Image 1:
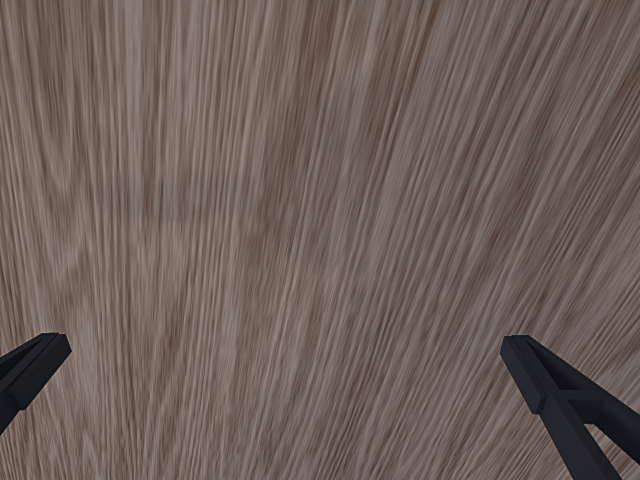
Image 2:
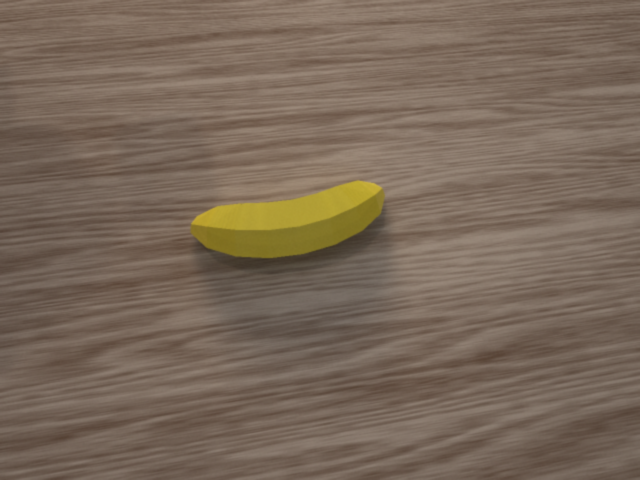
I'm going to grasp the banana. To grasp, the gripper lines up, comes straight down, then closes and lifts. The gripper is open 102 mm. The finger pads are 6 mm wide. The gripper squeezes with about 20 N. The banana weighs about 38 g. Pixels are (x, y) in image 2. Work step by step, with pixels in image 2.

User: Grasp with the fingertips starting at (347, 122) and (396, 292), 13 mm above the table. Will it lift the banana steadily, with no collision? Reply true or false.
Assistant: Way in: clear.
The fingers overlap it by 8 mm from their tips.
They meet a corner or a slope.
That's too steep for friction to hold.
Answer: false
